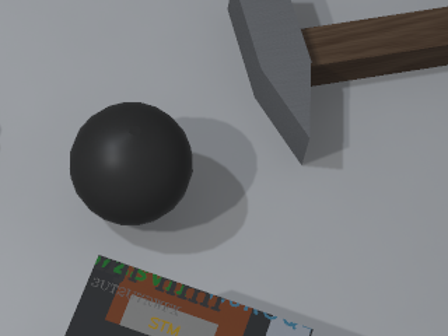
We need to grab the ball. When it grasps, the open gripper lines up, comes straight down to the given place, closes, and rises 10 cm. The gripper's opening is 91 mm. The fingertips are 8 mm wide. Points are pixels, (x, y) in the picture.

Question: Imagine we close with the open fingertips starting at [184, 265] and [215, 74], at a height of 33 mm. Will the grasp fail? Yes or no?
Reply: Yes
